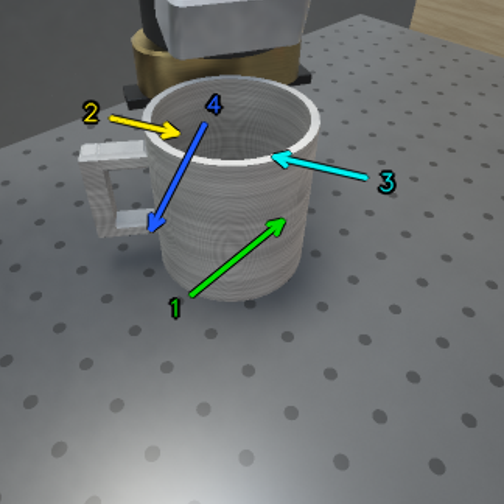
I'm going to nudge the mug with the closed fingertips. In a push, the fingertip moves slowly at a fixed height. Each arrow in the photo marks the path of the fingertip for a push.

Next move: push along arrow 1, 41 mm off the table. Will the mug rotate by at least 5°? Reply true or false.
true
